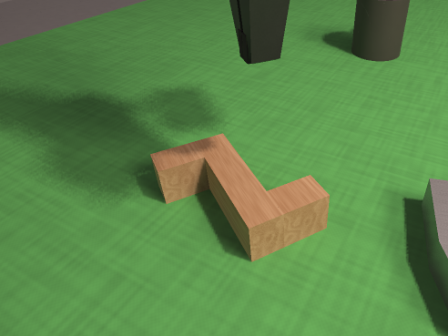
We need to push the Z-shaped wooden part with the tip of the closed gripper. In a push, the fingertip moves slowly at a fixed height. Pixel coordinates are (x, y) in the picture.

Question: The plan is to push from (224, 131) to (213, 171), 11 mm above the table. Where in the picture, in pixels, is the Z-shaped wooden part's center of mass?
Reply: (235, 190)

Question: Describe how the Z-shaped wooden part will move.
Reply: It slides, and turns counterclockwise by about 10° (seen from above).
